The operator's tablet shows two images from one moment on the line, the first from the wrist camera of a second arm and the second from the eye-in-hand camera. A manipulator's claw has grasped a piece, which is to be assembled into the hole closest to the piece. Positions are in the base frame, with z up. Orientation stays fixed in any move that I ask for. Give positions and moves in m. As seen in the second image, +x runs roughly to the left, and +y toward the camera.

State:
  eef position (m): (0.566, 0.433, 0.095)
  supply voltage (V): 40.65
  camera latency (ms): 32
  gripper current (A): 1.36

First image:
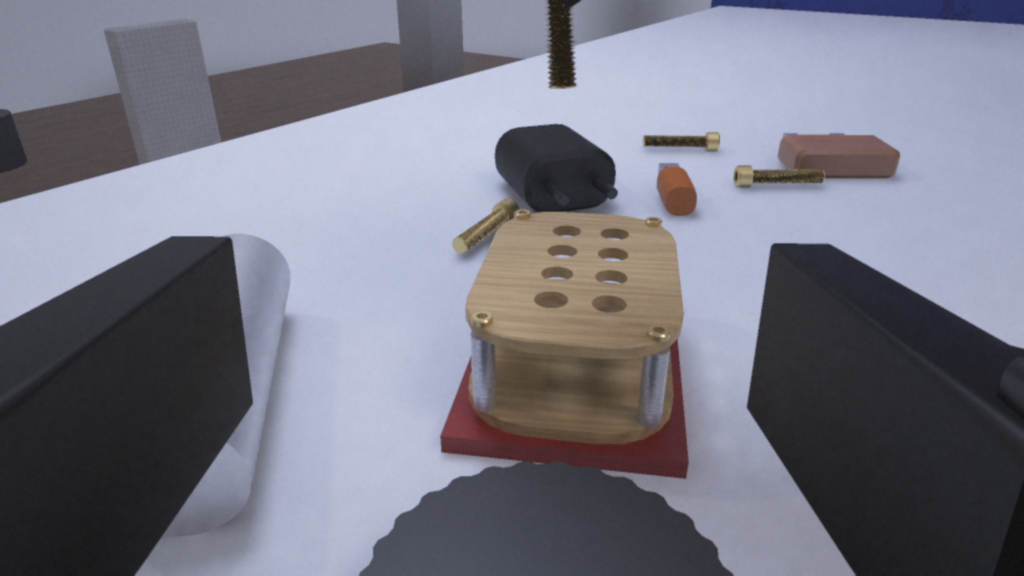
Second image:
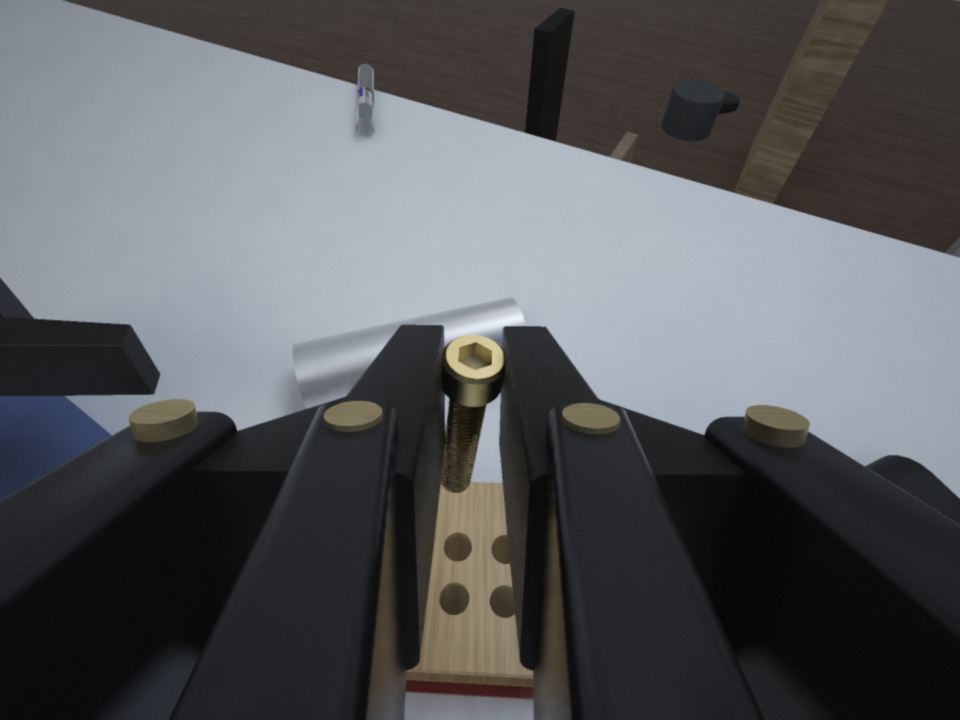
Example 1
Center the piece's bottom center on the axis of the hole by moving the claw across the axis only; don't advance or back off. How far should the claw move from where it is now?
(0.000, 0.000, 0.000)
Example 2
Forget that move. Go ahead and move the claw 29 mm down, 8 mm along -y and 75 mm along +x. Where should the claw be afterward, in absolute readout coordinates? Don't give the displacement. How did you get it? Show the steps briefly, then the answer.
Now at (0.566, 0.433, 0.095)
Move by (0.075, -0.008, -0.029)
x: 0.566 + 0.075 = 0.641
y: 0.433 - 0.008 = 0.425
z: 0.095 - 0.029 = 0.066
Final answer: (0.641, 0.425, 0.066)
